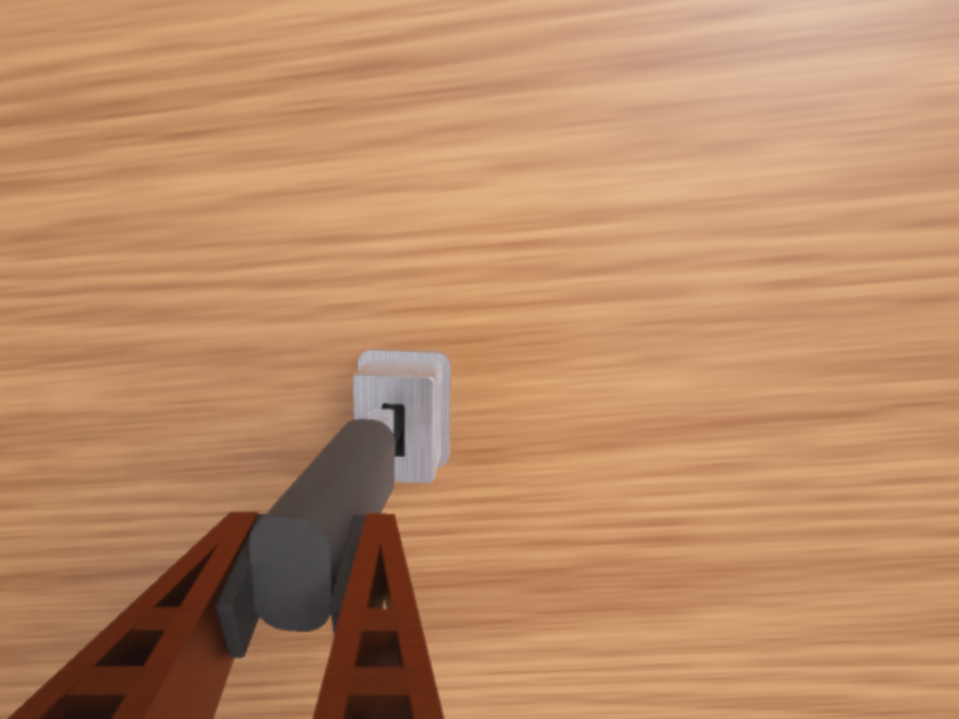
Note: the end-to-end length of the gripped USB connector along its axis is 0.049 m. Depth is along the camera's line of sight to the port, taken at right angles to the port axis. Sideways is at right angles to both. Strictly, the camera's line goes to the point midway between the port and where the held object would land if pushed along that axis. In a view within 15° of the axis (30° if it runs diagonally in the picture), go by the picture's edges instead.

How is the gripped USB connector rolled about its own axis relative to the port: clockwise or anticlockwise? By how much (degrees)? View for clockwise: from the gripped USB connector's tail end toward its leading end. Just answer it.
Clockwise, 0.5°

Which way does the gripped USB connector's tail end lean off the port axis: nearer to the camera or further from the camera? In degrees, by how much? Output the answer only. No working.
Nearer, 1.1°

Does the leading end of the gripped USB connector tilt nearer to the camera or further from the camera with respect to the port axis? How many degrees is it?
Further, 1.1°

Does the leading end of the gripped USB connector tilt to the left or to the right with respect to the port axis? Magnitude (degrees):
Right, 1.5°
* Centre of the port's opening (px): (393, 430)
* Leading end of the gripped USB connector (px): (383, 436)
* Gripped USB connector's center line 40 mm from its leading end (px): (316, 537)
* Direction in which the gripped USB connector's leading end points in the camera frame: [0.07, -0.23, 0.97]

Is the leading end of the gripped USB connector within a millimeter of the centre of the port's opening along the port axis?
No
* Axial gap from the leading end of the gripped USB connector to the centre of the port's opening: 7.1 mm
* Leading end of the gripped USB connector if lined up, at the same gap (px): (386, 443)
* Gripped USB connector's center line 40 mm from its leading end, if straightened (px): (320, 545)
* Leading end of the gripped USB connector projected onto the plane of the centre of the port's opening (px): (390, 424)
